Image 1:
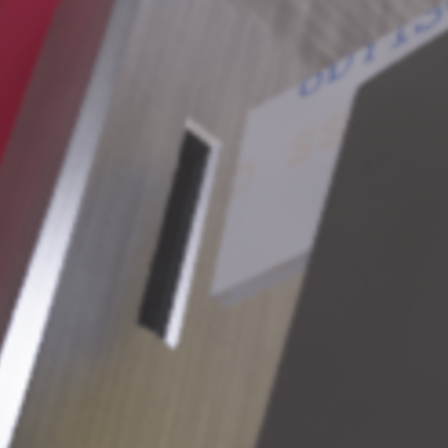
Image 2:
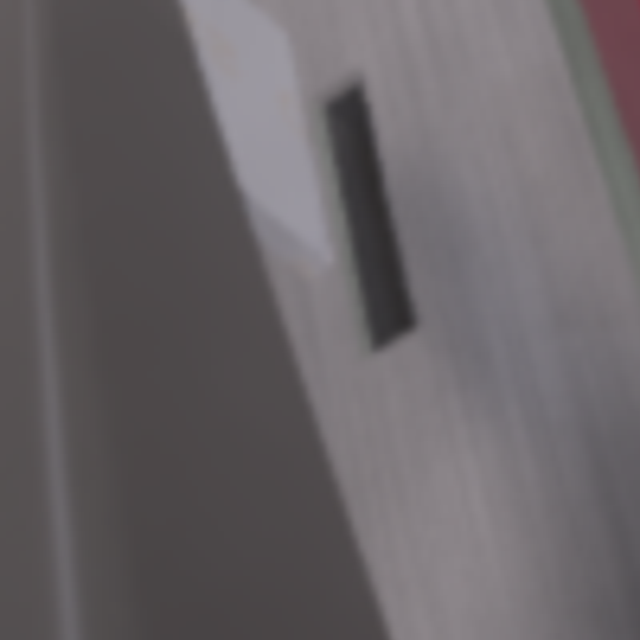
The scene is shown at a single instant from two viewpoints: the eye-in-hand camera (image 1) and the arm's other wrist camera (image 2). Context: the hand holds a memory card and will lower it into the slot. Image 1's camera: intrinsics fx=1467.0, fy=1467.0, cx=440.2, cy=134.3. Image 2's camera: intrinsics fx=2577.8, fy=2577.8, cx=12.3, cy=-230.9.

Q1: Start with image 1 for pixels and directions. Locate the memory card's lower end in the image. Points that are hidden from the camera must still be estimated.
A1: (236, 205)
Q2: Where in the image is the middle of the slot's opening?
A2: (181, 226)
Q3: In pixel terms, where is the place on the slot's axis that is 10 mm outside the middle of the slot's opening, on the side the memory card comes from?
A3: (248, 192)
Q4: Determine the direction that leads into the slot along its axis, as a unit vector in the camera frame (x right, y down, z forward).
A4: [-0.77, 0.38, 0.51]
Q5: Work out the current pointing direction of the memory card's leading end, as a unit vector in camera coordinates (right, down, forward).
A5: [-0.77, 0.38, 0.51]
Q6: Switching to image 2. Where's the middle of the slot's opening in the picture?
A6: (361, 205)
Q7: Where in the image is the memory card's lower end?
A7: (299, 152)
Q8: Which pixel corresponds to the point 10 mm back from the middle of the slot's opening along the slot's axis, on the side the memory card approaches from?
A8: (278, 134)
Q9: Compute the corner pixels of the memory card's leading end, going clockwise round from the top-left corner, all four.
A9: (267, 50), (289, 35), (334, 266), (310, 281)
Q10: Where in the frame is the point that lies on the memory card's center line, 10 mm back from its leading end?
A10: (212, 78)
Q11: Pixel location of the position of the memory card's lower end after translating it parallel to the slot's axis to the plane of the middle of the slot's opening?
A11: (366, 209)
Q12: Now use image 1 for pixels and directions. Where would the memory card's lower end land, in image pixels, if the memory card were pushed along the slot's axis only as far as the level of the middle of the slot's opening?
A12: (182, 233)
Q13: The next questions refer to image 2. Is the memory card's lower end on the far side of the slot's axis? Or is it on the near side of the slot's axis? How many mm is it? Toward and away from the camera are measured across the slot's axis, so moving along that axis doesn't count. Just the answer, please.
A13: 0.7 mm to the near side
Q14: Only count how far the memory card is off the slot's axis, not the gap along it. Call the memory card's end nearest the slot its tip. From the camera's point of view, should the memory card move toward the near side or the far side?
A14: Toward the far side.
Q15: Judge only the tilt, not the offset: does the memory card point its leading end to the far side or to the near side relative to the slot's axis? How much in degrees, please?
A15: 0°
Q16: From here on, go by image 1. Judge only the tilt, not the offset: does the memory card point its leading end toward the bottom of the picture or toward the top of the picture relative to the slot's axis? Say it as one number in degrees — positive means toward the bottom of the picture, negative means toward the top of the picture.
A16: 0
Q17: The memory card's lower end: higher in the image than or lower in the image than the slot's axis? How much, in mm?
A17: 0.7 mm lower
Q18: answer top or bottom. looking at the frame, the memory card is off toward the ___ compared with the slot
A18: bottom
